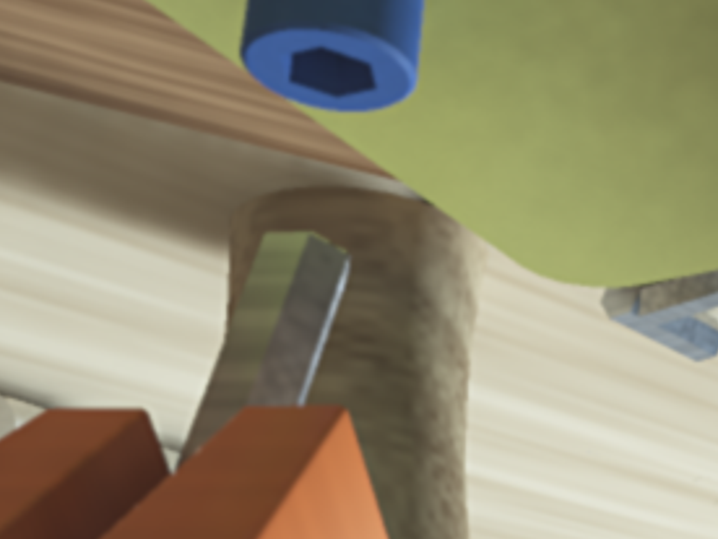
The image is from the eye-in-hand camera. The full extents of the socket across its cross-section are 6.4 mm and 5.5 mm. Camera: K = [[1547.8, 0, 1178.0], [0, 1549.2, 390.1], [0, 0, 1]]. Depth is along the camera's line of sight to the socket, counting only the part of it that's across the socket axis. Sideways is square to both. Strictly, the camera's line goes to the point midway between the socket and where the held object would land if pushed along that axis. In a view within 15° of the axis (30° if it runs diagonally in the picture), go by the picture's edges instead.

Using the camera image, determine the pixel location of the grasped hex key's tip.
(308, 251)
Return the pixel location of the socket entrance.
(329, 72)
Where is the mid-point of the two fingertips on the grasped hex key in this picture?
(224, 491)
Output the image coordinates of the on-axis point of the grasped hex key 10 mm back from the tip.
(261, 380)
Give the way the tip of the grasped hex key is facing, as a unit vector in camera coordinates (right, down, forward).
[0.00, -0.85, 0.52]
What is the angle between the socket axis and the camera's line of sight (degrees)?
58°
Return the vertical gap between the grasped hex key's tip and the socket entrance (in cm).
1.38 cm
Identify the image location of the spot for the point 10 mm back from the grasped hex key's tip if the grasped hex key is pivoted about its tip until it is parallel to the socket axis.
(291, 392)
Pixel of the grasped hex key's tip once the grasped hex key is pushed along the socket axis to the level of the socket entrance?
(329, 72)
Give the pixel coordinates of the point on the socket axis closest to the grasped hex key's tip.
(308, 251)
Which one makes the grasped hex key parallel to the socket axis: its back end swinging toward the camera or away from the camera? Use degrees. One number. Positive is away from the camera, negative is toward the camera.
+6
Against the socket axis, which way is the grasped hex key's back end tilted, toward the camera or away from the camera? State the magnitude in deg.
Toward, 6°
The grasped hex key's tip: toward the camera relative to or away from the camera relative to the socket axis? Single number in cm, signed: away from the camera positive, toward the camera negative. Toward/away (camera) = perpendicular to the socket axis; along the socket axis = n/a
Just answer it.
0.00
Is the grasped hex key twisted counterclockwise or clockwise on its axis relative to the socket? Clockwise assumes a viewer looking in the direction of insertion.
Clockwise
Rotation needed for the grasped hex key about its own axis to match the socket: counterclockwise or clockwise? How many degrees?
Counterclockwise, 11°
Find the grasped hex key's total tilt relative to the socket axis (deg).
11°
